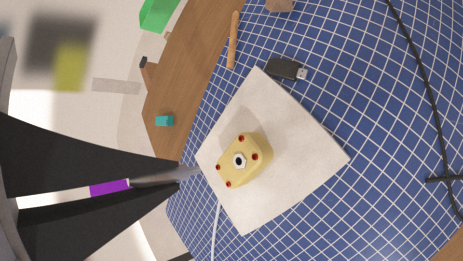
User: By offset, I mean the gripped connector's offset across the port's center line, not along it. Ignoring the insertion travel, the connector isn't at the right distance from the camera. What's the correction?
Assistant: Bring it closer to the camera.
